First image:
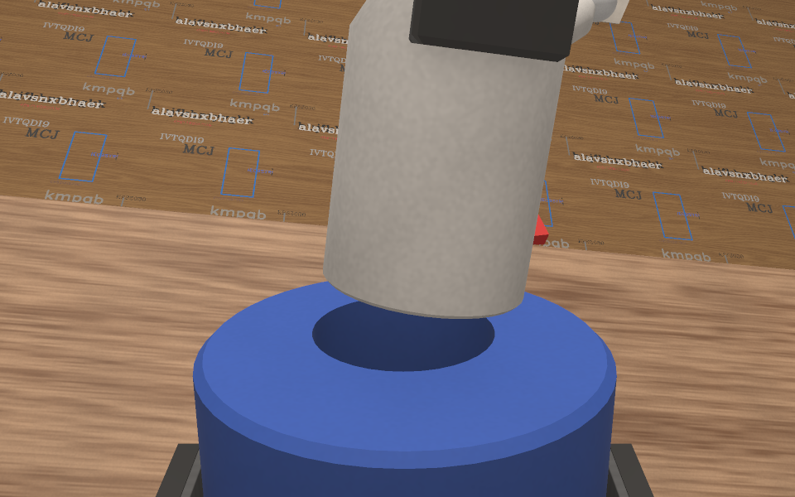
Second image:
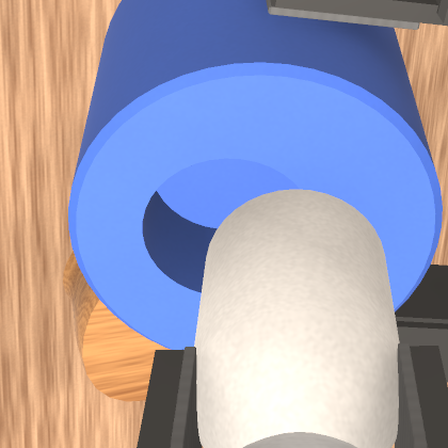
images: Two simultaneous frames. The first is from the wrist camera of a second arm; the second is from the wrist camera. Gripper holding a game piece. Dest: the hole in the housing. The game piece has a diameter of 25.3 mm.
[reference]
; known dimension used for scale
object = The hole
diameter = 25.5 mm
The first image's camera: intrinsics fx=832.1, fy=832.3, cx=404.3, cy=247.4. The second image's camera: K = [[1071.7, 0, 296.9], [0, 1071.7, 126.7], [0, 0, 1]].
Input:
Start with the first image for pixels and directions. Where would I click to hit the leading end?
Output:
x=422, y=284

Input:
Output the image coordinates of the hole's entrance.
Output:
x=403, y=329

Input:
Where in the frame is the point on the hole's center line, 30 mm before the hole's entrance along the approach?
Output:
x=403, y=116

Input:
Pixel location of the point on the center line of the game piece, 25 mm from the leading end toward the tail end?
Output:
x=451, y=83

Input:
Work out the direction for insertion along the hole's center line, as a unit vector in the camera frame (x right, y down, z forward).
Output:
[0.00, 0.95, 0.32]

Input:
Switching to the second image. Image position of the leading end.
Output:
x=295, y=267

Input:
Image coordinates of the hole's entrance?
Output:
x=228, y=230

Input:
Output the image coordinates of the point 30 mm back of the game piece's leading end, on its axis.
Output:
x=297, y=403

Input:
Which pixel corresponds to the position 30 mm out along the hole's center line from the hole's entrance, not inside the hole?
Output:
x=228, y=375

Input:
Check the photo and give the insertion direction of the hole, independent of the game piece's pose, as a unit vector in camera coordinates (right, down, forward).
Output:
[-0.05, -0.52, 0.85]

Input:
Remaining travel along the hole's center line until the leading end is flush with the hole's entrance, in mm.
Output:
10.4 mm

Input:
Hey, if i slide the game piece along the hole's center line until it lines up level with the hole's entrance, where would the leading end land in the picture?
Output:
x=292, y=223

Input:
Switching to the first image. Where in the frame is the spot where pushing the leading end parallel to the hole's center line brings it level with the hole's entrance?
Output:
x=422, y=359

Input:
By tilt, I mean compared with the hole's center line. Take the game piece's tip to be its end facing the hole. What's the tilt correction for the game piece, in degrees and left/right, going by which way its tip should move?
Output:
7.4° right

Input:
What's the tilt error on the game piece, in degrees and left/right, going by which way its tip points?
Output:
7.4° left

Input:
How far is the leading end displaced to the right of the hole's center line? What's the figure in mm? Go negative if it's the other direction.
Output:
2.5

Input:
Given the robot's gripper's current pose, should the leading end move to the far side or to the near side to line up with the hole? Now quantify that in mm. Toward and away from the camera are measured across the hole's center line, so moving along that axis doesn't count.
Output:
far side, 9.2 mm

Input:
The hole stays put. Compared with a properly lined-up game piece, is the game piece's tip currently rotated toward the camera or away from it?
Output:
The tip is rotated 3.8° toward the camera.

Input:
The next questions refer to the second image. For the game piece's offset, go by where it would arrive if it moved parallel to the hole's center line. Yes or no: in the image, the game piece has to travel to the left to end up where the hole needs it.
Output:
Yes

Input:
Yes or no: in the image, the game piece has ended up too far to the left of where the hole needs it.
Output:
No
